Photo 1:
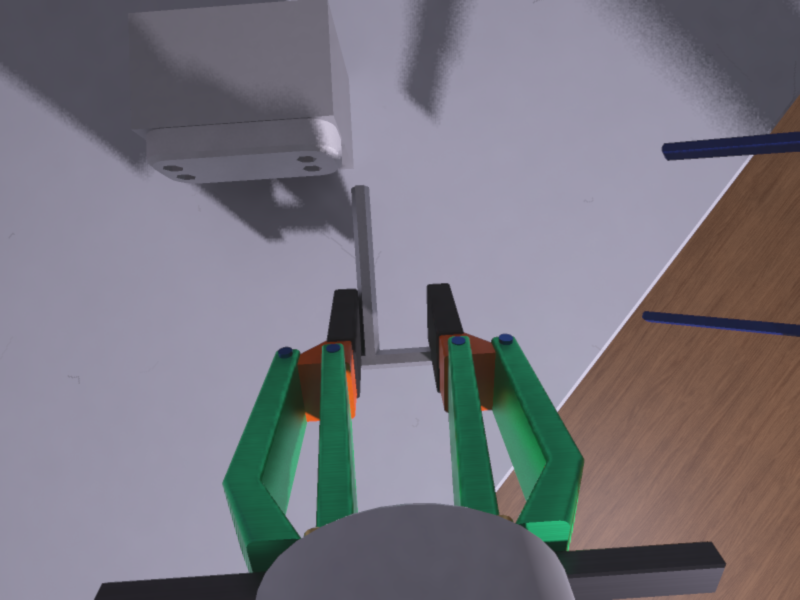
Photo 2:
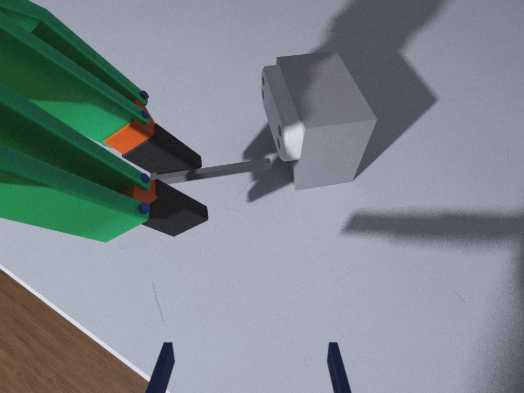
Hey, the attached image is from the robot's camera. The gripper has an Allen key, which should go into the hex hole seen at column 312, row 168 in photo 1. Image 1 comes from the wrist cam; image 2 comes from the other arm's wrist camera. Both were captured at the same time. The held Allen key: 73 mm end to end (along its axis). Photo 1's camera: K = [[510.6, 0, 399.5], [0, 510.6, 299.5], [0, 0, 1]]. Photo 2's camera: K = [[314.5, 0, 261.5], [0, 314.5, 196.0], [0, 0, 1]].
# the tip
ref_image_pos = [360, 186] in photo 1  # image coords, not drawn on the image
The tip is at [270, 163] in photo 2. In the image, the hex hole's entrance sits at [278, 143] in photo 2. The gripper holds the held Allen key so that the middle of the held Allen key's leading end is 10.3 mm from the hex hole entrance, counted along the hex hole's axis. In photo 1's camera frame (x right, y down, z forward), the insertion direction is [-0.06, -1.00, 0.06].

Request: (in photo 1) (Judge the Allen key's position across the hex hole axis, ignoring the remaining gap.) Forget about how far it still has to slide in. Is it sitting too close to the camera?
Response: Yes
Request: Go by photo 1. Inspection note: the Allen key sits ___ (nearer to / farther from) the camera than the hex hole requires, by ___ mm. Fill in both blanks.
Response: Nearer to, 7 mm
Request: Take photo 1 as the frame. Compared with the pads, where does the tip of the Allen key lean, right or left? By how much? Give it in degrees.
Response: 0 degrees
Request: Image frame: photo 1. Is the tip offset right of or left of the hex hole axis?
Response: right
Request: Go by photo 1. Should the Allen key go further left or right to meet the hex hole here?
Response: left
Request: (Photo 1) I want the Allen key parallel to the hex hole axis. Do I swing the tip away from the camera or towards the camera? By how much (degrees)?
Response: 0 degrees
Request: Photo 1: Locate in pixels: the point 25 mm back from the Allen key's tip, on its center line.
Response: [363, 248]
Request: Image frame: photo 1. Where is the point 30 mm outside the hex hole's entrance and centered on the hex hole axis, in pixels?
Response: [315, 240]
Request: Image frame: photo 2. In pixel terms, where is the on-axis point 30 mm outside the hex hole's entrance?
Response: [234, 149]
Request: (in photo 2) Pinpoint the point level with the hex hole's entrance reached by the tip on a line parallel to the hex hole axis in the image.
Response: [286, 161]
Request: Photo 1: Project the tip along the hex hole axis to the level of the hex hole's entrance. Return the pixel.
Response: [358, 161]
